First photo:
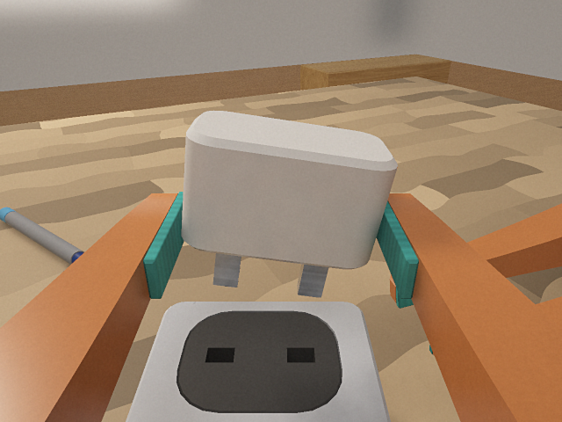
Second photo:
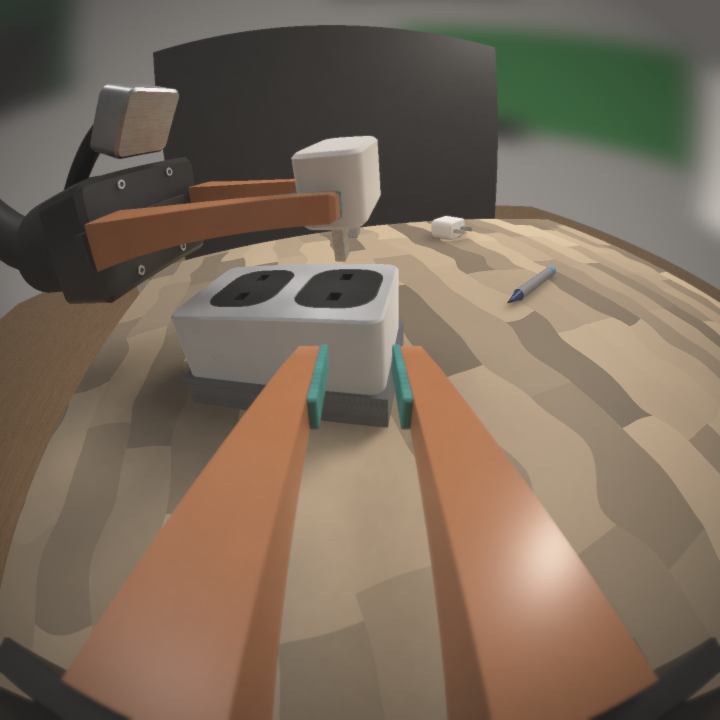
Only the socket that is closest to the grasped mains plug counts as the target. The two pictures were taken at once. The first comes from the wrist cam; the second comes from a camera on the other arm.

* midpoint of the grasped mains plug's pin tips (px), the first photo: (267, 287)
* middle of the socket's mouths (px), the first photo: (260, 355)
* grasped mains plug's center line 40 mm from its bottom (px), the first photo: (292, 143)
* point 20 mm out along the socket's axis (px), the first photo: (258, 298)
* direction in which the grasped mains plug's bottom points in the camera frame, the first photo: [-0.15, 0.87, 0.46]
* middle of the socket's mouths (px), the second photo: (340, 286)
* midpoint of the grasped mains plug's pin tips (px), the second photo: (348, 246)
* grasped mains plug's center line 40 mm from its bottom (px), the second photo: (339, 148)
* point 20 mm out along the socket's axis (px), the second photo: (336, 241)
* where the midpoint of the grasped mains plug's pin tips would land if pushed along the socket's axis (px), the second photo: (352, 288)
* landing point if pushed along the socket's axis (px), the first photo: (268, 339)

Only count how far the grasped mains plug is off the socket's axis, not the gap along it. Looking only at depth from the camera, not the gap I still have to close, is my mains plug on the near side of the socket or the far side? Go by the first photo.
It's on the far side.

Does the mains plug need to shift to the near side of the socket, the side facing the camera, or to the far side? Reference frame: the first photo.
near

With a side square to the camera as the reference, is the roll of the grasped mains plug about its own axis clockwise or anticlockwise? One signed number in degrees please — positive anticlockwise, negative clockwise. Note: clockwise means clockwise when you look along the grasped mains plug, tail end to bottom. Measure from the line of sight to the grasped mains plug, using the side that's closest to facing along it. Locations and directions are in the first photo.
5
